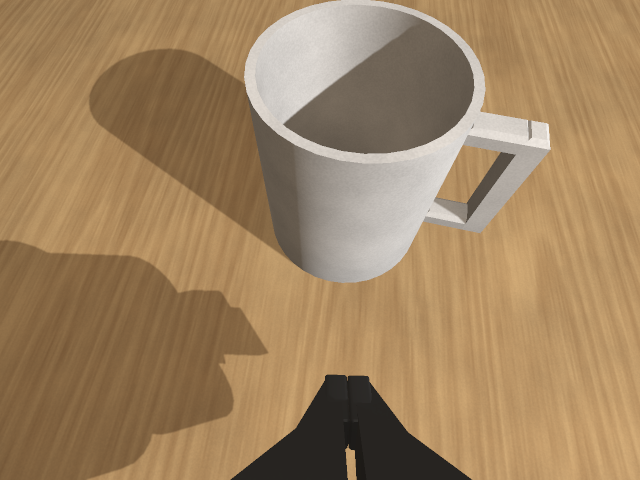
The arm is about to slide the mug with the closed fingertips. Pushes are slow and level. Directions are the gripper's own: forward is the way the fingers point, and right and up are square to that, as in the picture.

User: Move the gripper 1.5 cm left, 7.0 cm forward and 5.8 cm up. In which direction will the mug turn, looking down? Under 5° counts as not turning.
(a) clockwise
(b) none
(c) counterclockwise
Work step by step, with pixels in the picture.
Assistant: The push goes from (346, 388) to (311, 164).
In the picture, it goes mostly up.
The center of mass is at (363, 173). Projected to the push's height, it's at (364, 164).
The push's line passes left of the center of mass.
Pushing up, left of the center of mass, turns it clockwise.
Answer: a

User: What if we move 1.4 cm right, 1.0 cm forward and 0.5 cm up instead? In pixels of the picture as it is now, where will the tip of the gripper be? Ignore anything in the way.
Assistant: (387, 357)

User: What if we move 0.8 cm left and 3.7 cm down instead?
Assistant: (317, 465)

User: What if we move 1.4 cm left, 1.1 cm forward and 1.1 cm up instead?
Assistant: (305, 339)

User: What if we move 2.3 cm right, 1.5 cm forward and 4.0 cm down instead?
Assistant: (394, 438)

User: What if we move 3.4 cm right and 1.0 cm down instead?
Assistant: (446, 414)

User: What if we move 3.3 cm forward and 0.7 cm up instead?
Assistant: (343, 311)

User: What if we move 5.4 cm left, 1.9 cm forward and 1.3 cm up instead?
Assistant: (195, 314)
